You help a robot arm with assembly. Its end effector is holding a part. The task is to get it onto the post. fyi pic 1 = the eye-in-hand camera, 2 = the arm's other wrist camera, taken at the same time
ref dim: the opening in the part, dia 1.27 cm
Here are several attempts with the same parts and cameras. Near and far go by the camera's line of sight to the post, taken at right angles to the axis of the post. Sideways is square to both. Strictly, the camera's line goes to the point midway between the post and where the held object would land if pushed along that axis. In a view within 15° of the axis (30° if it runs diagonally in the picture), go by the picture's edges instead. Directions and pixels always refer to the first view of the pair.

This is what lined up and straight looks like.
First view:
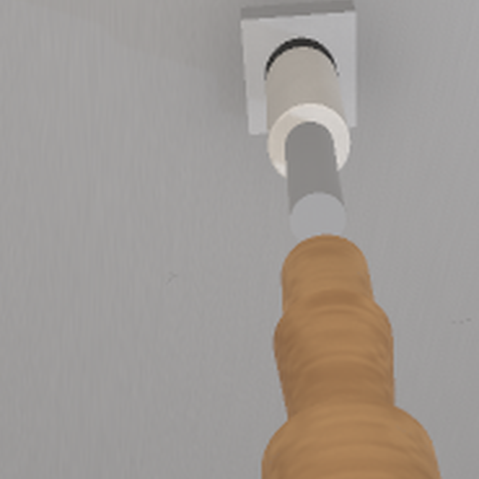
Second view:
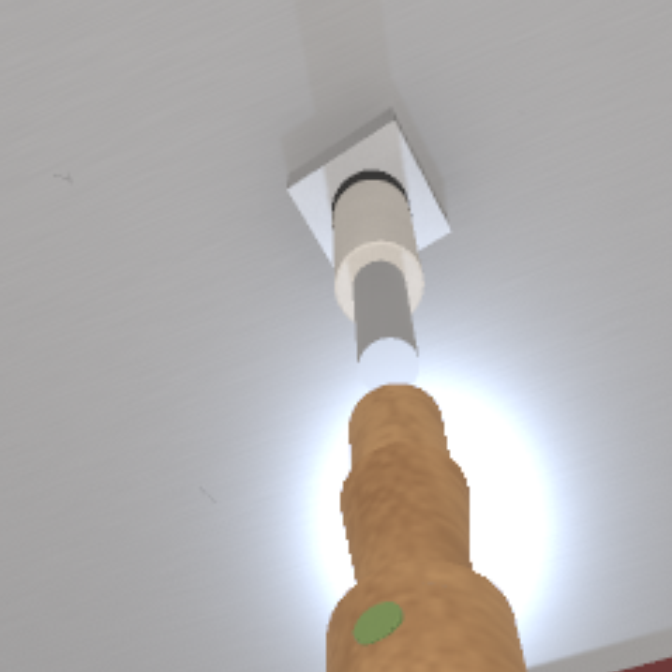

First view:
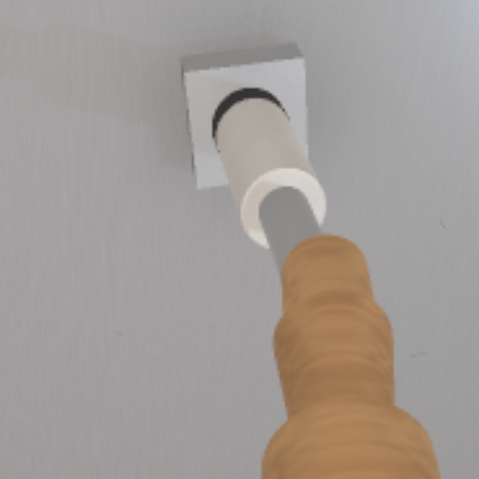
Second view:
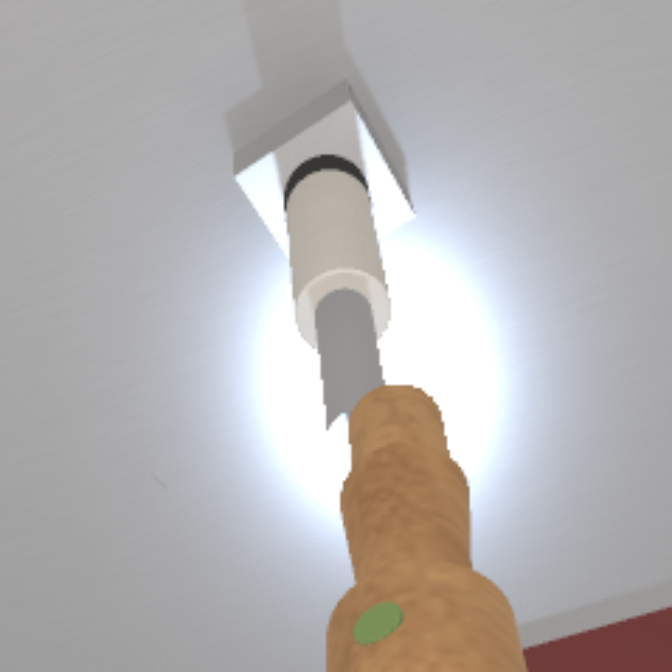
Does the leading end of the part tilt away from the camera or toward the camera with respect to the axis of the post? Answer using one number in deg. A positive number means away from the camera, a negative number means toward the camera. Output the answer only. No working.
4.1
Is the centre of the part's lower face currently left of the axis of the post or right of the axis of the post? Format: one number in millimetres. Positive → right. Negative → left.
3
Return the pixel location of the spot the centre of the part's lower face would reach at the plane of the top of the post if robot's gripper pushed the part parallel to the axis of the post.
(323, 270)
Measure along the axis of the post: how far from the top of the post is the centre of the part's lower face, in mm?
1 mm
